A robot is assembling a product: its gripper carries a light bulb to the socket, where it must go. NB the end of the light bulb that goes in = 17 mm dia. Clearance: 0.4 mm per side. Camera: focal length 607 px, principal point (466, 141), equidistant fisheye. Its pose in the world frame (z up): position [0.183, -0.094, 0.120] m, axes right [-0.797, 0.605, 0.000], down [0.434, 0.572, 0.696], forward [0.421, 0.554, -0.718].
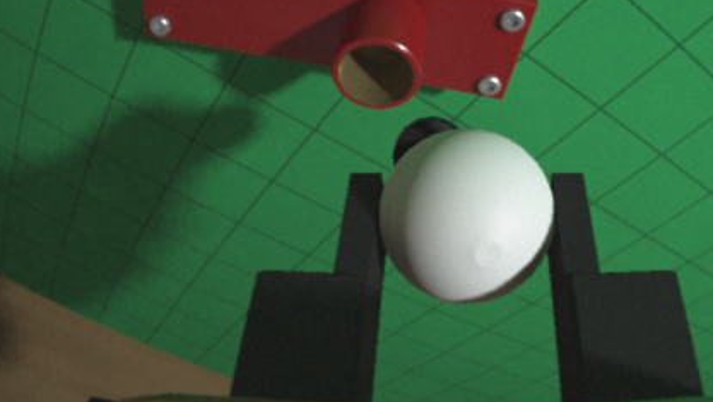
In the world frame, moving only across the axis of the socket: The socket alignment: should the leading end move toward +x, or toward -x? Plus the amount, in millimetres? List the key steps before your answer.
Move to the right ≈ -14.1 mm, along [-0.69, 0.72, 0.00]
Move away from the viewer ≈ -4.7 mm, along [0.72, 0.69, 0.00]
x: -14.1 × -0.69 + -4.7 × 0.72 = 6.3 mm
=> +x, 6.3 mm

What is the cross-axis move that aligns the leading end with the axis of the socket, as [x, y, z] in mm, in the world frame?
[6.3, -13.5, 0.0]

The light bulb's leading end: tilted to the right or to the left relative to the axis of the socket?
Left

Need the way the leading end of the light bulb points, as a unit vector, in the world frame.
[0.45, 0.23, -0.86]

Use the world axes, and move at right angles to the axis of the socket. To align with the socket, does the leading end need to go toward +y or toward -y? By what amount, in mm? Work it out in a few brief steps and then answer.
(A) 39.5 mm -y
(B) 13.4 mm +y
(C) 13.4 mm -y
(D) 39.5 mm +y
Move to the right ≈ -14.1 mm, along [-0.69, 0.72, 0.00]
Move away from the viewer ≈ -4.7 mm, along [0.72, 0.69, 0.00]
y: -14.1 × 0.72 + -4.7 × 0.69 = -13.4 mm
=> C

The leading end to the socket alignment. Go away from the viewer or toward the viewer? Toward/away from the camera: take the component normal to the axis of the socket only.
Toward

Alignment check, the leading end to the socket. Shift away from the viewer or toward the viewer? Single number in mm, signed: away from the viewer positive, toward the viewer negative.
-4.7

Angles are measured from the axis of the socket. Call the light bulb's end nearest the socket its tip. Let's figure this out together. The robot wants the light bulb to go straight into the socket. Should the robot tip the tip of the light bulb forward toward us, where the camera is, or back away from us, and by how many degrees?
Forward toward us, 29 degrees.

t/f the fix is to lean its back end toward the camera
false
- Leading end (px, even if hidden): (430, 153)
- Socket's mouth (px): (376, 76)
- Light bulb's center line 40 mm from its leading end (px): (473, 228)
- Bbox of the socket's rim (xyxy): [338, 44, 414, 105]
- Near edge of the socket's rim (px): (378, 45)
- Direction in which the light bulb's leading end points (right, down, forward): [-0.22, -0.27, 0.94]
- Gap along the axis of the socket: 18.1 mm
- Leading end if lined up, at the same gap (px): (366, 129)
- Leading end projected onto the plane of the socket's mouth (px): (434, 99)
